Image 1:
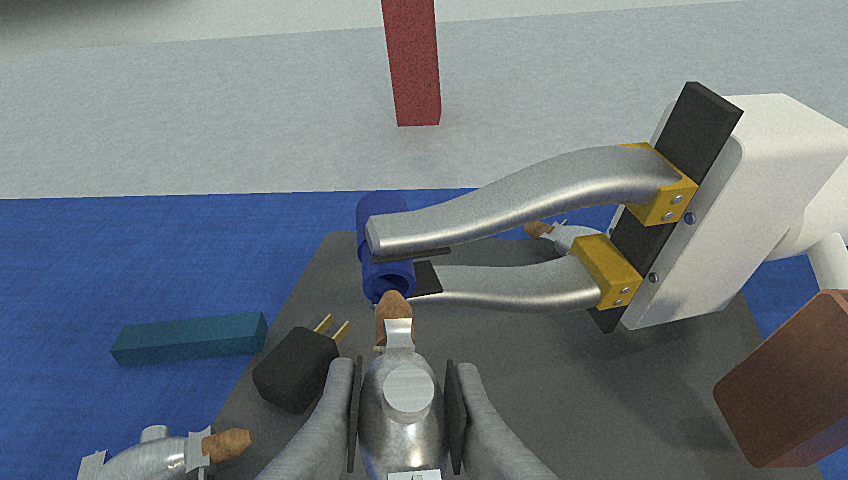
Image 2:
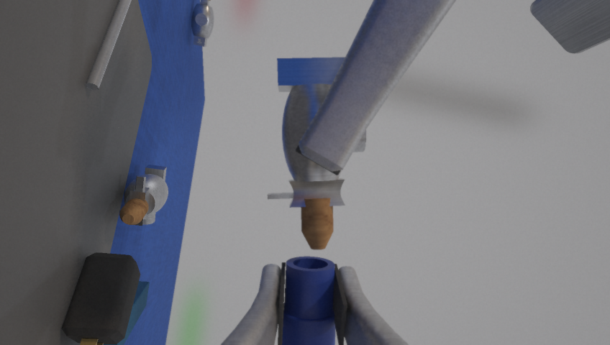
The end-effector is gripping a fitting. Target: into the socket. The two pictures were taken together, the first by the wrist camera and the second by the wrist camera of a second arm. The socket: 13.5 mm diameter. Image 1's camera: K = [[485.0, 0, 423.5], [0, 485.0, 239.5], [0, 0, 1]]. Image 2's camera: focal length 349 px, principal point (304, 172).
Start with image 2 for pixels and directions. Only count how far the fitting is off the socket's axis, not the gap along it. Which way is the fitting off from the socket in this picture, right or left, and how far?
Right, 2.7 mm
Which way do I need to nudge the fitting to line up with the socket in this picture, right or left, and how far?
Left, 2.7 mm
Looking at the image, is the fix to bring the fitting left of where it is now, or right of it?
The fix is to bring it left.
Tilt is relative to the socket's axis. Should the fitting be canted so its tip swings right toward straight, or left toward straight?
Left
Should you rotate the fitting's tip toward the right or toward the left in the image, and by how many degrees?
Toward the left, 4.1°
